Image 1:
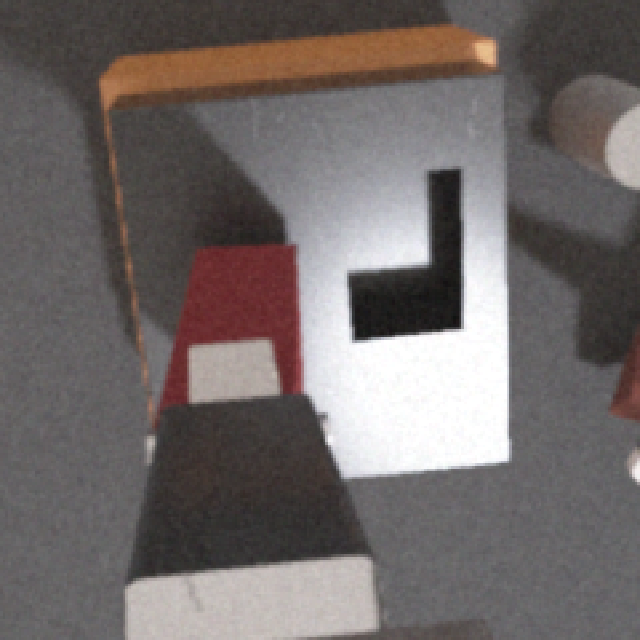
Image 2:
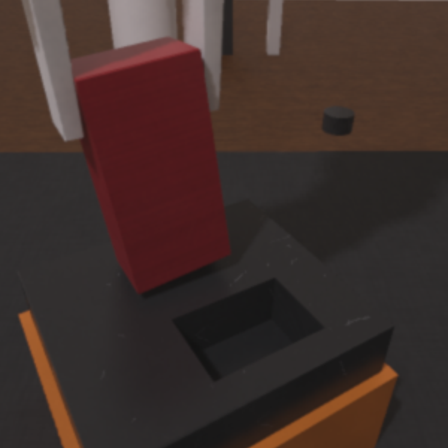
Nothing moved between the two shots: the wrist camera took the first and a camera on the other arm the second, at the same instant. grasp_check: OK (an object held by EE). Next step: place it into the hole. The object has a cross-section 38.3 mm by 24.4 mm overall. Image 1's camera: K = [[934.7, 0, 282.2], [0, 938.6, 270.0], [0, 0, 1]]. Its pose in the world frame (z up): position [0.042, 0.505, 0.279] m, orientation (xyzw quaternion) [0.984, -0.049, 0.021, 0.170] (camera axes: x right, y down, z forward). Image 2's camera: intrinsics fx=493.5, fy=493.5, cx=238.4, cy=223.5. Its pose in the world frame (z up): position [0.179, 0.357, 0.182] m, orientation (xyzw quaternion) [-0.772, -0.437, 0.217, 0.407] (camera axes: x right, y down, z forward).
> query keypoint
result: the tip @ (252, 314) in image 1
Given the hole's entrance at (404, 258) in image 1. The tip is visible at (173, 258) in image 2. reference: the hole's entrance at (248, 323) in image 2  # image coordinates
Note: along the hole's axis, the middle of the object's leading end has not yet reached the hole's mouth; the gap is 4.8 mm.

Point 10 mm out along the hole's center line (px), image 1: (412, 271)
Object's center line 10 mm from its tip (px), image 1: (250, 334)
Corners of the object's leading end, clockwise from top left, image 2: (119, 261), (202, 228), (229, 255), (139, 294)
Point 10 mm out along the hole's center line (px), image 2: (248, 302)
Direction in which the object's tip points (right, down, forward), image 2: [0.11, 0.83, 0.55]
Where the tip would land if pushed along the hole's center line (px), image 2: (174, 267)
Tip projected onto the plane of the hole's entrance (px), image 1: (252, 307)
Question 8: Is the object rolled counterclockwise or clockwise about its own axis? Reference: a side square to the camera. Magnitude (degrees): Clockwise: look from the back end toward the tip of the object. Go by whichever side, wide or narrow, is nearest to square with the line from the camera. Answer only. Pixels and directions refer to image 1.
9° counterclockwise
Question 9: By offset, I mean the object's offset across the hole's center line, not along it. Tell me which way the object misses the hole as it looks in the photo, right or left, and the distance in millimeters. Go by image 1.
Left, 41 millimeters
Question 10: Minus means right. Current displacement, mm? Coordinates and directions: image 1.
41 mm
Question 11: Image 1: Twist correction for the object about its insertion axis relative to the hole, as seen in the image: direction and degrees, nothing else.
counterclockwise 2°
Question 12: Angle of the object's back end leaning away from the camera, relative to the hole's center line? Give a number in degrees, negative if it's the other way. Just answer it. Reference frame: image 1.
5
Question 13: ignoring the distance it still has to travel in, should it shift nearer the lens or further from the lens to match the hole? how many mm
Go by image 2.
nearer the lens, 31 mm
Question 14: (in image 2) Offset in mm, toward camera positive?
-31 mm
